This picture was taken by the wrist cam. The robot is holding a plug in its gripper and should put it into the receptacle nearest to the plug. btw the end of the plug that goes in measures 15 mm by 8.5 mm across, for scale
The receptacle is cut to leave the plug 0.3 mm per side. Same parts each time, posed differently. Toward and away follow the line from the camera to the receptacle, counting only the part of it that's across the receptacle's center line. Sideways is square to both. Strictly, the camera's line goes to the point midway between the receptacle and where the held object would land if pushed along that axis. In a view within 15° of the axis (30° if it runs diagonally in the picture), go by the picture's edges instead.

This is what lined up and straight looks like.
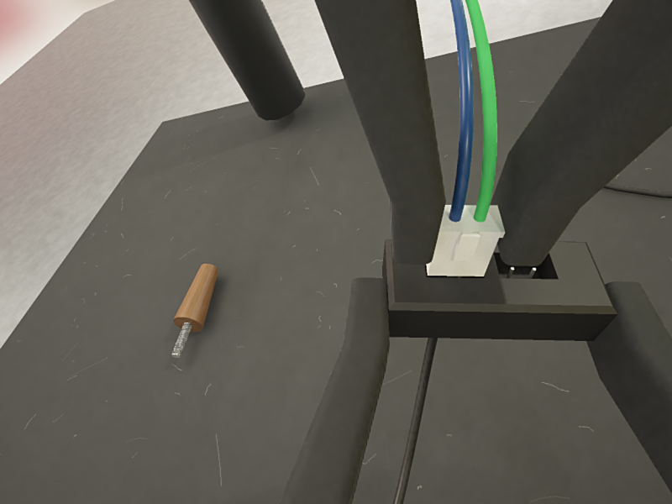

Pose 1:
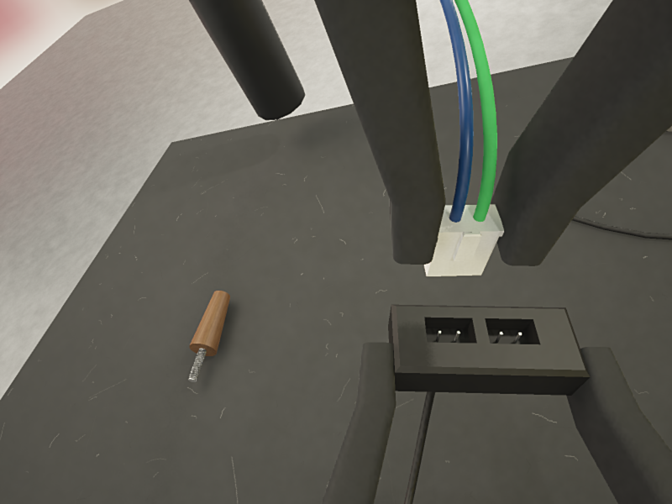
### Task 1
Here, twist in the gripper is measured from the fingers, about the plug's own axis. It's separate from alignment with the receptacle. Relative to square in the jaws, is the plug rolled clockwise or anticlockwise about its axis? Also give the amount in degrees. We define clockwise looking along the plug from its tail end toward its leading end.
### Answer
anticlockwise, 5°

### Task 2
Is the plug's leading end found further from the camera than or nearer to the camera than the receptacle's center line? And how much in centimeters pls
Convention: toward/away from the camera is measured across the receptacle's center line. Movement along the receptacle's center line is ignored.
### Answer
further, 0.21 cm

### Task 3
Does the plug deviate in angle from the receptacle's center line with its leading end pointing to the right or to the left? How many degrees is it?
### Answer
left, 2°

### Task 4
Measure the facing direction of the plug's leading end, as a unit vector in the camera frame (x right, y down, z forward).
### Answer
[-0.02, 0.64, 0.77]

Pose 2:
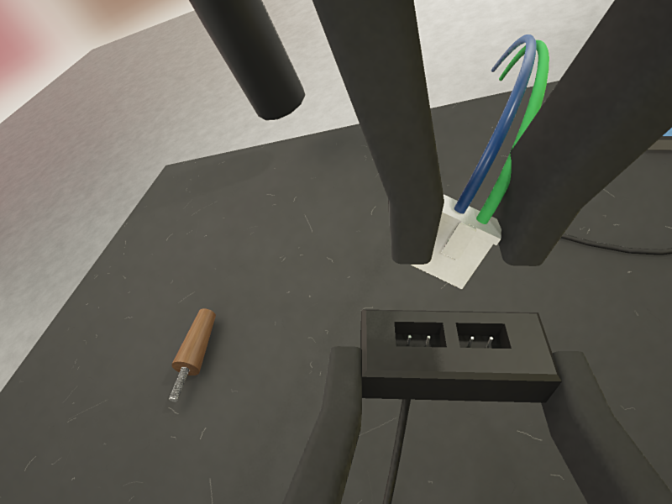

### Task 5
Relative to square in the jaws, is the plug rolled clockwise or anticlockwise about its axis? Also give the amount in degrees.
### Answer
clockwise, 18°

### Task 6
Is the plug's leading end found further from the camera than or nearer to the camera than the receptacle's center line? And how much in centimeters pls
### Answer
further, 0.30 cm

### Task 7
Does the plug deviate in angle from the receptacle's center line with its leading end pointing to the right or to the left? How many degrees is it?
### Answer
left, 15°

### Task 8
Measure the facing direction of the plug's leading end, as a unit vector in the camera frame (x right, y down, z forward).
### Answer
[-0.30, 0.74, 0.61]

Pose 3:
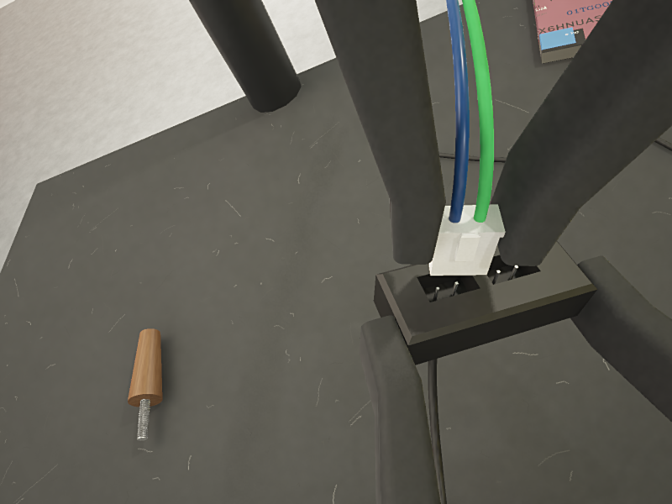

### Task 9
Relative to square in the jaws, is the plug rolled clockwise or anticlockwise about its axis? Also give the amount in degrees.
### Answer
0°

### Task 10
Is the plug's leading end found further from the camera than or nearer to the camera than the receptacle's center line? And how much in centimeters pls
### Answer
further, 0.19 cm

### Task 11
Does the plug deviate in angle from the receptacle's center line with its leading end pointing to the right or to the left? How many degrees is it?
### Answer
right, 2°

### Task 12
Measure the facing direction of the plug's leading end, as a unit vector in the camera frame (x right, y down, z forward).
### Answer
[0.07, 0.62, 0.78]

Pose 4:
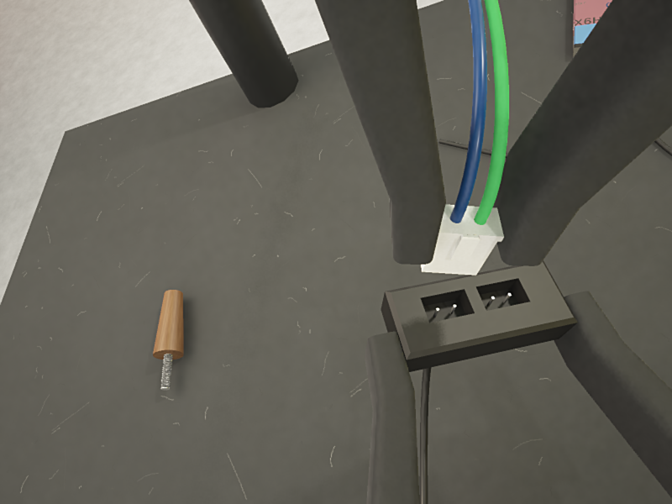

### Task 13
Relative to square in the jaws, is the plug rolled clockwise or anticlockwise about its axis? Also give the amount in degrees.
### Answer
0°

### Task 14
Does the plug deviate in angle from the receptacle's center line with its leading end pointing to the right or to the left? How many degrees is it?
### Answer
left, 2°

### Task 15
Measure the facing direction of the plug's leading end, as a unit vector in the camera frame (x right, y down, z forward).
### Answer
[-0.07, 0.57, 0.82]

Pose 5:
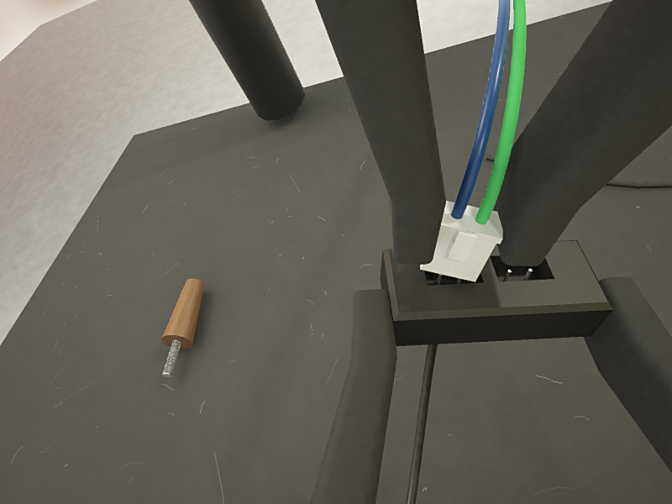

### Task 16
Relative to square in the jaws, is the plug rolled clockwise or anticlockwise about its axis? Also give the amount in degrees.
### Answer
clockwise, 11°

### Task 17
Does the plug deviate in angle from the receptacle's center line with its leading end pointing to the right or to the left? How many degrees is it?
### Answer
left, 5°

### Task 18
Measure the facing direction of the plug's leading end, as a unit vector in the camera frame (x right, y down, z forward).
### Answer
[-0.08, 0.64, 0.76]

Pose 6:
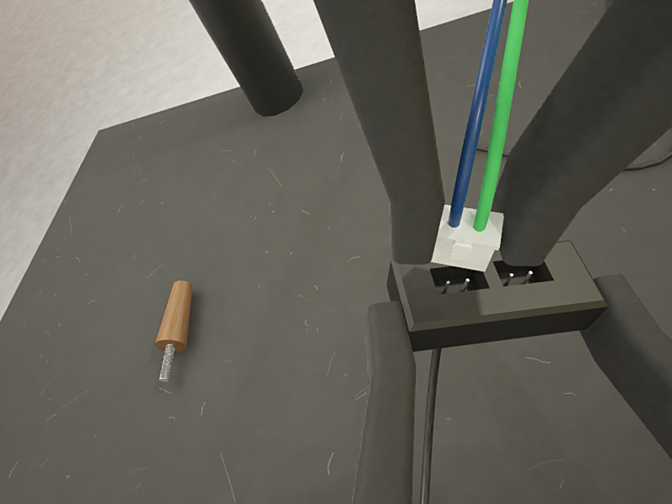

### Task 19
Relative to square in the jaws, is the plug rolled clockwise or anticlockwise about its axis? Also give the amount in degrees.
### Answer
clockwise, 13°

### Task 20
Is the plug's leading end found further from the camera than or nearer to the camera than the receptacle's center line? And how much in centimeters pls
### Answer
further, 0.13 cm

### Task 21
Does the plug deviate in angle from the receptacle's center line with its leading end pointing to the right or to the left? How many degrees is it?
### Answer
right, 2°

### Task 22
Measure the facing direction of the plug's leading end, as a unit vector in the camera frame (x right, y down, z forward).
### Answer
[0.16, 0.39, 0.91]
